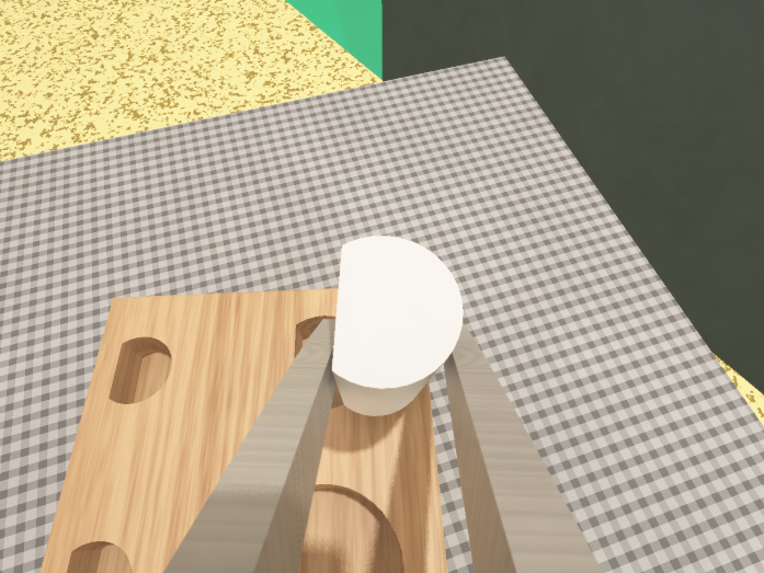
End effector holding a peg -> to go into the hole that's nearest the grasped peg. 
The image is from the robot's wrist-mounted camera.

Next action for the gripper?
Tilt the peg's back end 8 degrees farther from the camera, pivoting on its lower end. Twist it 5 degrees counterclockwise, as seen from its back end. Move the peg 20.6 mm left and 8.7 mm farther from the camera. Then guide it straight in.
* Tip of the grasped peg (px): [375, 364]
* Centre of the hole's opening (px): [322, 360]
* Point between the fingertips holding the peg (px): [392, 329]
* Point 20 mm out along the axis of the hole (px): [316, 342]
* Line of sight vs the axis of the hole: 21 degrees
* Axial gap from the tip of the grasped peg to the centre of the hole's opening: 5.1 mm
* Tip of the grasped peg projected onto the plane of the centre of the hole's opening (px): [376, 368]
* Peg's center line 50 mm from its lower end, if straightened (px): [372, 309]
